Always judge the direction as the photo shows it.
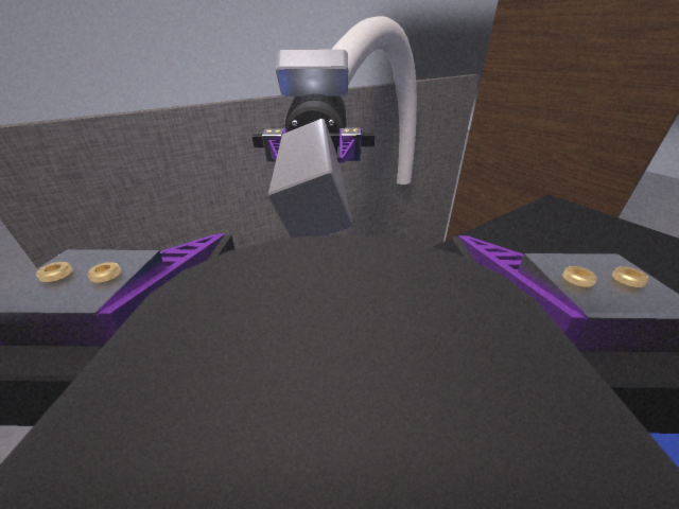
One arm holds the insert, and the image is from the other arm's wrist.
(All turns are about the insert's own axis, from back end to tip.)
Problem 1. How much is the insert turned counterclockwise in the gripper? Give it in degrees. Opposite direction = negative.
+18.9

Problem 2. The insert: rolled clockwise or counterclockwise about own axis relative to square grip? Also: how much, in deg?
18.9° counterclockwise

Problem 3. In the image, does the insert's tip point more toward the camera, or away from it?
toward
